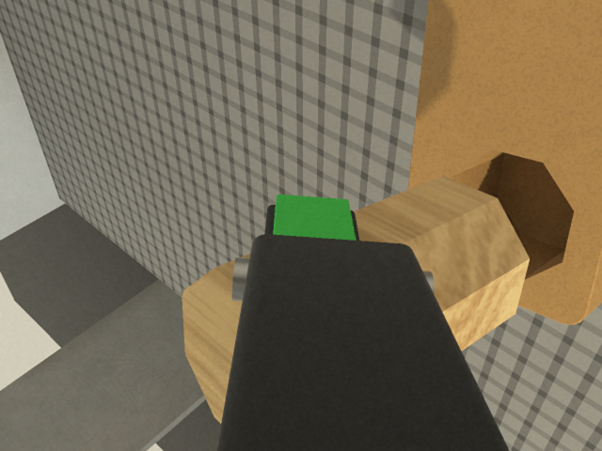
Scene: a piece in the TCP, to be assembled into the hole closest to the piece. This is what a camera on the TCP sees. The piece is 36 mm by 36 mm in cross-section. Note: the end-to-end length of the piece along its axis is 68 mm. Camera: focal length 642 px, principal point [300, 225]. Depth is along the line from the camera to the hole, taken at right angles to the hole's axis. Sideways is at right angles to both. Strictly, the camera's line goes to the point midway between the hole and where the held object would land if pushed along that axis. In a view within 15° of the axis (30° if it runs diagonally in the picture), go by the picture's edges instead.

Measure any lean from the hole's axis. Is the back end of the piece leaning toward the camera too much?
No

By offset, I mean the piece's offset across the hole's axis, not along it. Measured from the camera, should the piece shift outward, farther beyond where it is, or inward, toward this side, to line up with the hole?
Outward
